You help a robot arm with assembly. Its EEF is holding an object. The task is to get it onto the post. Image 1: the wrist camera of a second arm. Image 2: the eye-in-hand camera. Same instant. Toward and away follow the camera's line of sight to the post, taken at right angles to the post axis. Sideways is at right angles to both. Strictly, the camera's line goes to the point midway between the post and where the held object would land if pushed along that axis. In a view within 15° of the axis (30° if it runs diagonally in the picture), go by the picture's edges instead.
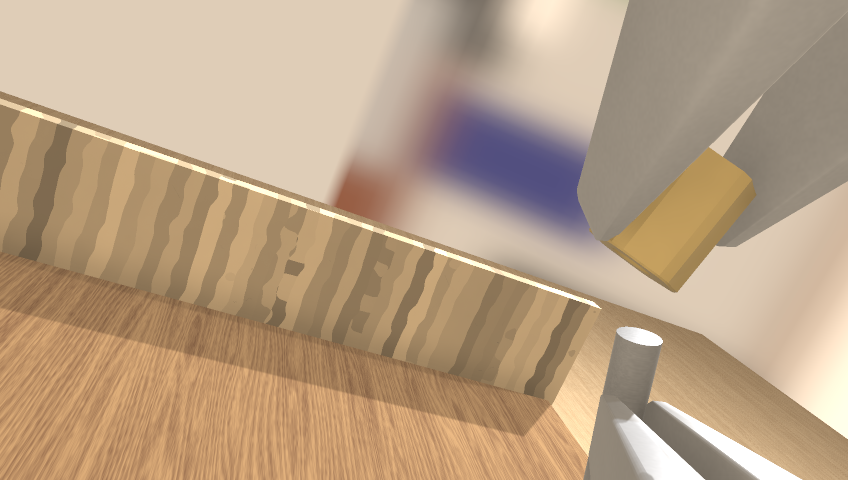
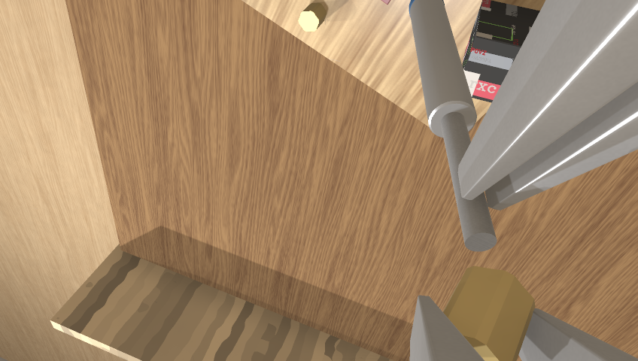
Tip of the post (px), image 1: [639, 335]
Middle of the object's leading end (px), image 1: [630, 261]
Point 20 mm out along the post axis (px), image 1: [668, 212]
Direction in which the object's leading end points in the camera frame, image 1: [-0.60, 0.80, 0.11]
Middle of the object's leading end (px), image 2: [494, 294]
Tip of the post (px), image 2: [480, 242]
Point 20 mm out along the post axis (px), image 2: [499, 323]
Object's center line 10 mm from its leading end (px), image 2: [479, 328]
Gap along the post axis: 11.2 mm
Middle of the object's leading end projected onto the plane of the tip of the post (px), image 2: [484, 251]
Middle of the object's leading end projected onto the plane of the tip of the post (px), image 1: [616, 327]

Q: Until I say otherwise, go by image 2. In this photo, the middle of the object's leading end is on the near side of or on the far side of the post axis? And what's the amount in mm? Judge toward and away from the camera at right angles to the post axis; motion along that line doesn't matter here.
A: 3.8 mm to the far side

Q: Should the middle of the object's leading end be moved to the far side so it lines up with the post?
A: No

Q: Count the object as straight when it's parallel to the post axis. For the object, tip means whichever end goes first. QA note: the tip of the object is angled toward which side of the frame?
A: Right

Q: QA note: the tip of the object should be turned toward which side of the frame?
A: Left

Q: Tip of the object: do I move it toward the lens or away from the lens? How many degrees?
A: Toward the lens, 17°

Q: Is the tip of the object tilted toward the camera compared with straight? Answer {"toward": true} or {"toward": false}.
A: {"toward": false}

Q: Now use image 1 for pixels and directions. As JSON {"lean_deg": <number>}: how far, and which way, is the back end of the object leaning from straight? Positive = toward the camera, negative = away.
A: {"lean_deg": -18}

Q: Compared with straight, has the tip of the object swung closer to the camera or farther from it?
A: closer

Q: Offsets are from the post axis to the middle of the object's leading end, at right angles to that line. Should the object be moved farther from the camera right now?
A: No

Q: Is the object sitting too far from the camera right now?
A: Yes
